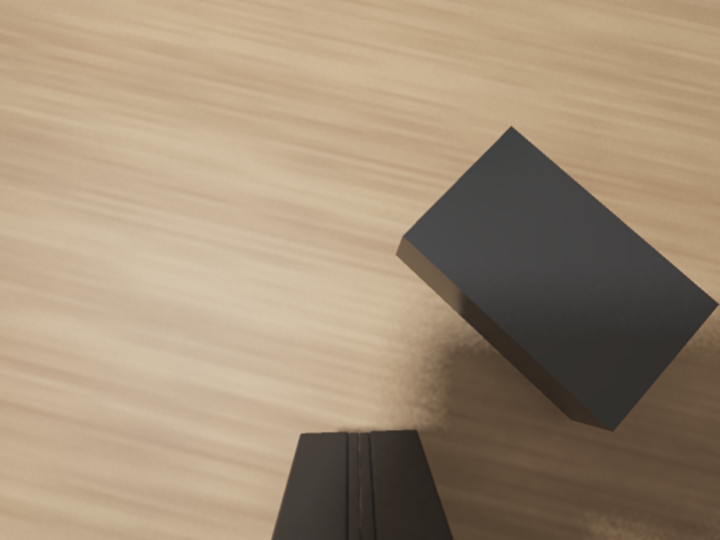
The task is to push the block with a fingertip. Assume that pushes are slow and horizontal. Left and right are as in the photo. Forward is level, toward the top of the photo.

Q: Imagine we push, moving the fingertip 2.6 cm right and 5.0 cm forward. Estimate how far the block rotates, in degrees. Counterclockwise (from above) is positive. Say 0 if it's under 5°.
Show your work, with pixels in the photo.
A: The push goes from (359, 465) to (481, 215).
In the photo, it goes mostly up.
The center of mass is at (542, 277). Projected to the push's height, it's at (551, 273).
The push's line passes left of the center of mass.
Pushing up, left of the center of mass, turns it clockwise.
Answer: -33

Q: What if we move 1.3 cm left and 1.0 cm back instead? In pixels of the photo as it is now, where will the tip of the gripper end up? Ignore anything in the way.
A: (289, 524)
